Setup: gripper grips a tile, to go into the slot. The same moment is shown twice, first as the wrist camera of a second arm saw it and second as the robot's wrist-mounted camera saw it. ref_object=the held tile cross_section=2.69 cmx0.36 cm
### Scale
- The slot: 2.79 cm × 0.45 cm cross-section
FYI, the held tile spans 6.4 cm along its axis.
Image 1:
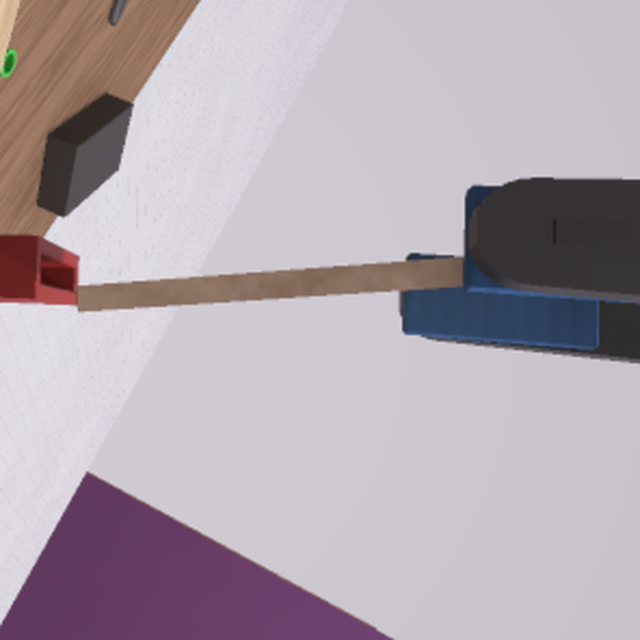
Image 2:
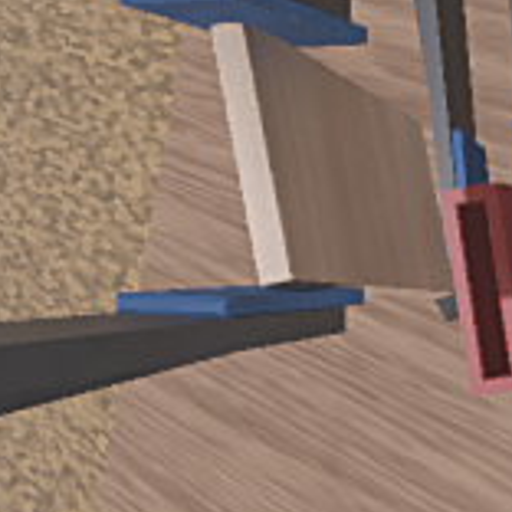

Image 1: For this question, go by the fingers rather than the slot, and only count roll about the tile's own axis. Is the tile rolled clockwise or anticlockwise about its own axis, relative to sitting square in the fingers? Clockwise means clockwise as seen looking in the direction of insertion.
anticlockwise
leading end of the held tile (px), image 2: (427, 209)
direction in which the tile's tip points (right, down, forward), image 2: [0.21, 0.05, 0.98]
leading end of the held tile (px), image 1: (95, 297)
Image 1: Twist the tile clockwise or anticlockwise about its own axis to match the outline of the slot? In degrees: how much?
clockwise, 3 degrees
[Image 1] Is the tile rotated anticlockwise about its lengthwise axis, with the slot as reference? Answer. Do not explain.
yes
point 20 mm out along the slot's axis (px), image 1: (179, 278)
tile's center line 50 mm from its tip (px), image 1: (455, 271)
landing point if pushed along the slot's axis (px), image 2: (447, 212)
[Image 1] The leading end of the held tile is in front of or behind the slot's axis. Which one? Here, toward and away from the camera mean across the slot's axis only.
in front
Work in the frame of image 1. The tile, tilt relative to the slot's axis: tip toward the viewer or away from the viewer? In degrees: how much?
away, 1 degree
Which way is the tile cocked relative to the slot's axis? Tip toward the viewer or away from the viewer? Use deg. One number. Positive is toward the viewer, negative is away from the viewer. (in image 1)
-1
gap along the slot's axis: 8 mm
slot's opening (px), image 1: (60, 274)
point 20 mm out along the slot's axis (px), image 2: (437, 292)
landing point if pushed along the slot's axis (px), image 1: (40, 295)
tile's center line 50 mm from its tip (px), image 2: (302, 167)
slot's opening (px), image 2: (483, 289)
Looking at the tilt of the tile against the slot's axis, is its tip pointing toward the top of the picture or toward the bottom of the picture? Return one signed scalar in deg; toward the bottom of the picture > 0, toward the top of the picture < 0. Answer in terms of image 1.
6
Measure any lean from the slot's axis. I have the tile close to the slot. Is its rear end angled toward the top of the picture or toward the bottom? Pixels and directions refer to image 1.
Top
